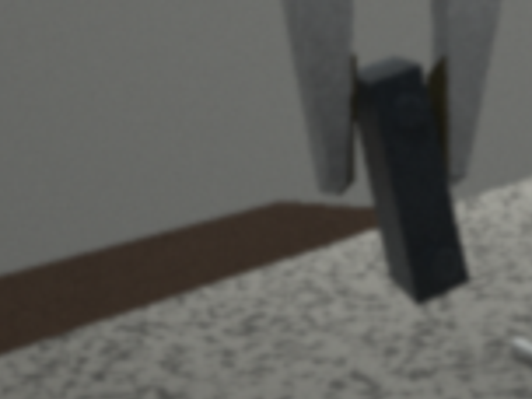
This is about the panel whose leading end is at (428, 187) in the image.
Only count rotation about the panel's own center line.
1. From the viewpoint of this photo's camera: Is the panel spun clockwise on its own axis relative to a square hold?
No
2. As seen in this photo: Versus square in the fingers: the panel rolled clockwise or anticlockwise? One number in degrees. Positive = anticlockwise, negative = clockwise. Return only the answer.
18.8
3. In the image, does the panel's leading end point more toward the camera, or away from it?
Toward
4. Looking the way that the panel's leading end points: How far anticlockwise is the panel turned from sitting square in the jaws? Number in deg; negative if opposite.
-18.8
